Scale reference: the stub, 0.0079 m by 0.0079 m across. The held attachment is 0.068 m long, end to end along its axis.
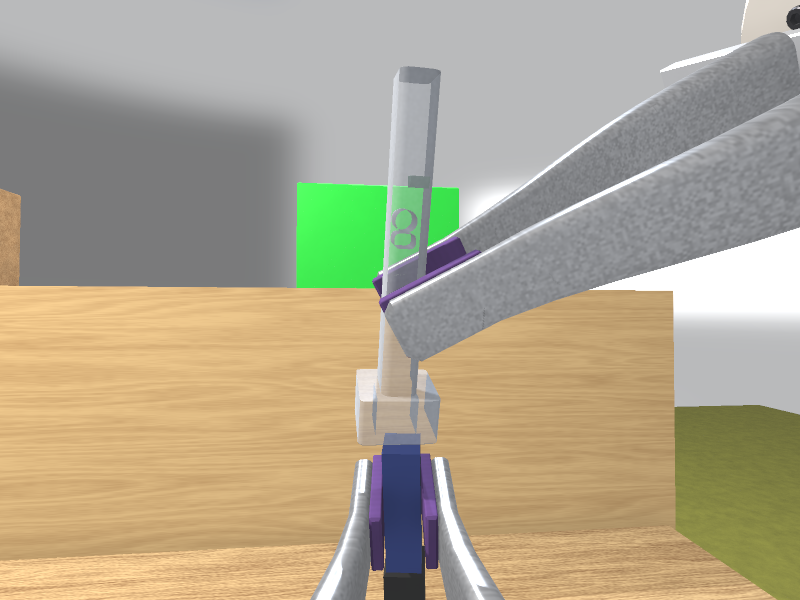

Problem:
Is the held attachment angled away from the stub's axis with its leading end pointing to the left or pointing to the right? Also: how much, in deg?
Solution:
5° left
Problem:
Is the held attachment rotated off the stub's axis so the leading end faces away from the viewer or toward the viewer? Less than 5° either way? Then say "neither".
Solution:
neither
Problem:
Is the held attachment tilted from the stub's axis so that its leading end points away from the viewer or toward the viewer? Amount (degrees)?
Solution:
1° toward
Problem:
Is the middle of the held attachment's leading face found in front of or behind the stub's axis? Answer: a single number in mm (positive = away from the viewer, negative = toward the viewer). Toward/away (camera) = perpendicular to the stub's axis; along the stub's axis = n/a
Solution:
0.6
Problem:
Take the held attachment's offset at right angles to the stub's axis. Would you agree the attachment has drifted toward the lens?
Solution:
No
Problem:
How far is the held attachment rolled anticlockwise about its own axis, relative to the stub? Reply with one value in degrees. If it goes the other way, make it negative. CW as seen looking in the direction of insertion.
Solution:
11
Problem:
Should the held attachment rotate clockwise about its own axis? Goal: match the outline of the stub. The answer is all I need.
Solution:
yes
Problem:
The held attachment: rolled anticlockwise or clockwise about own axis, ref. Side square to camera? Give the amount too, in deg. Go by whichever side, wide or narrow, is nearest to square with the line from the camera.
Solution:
9° anticlockwise
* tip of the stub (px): [401, 443]
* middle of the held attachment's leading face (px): [393, 425]
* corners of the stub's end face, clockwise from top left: [384, 433], [420, 433], [419, 454], [381, 453]
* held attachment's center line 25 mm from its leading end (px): [400, 311]
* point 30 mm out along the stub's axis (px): [398, 308]
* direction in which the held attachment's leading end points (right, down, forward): [-0.06, 0.97, 0.23]
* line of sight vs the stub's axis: 57°
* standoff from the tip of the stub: 4.0 mm
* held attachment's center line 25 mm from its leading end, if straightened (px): [389, 312]
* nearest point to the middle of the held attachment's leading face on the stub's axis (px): [401, 426]
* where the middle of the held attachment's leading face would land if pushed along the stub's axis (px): [393, 441]
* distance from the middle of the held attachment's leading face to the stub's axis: 1.8 mm
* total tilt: 5°
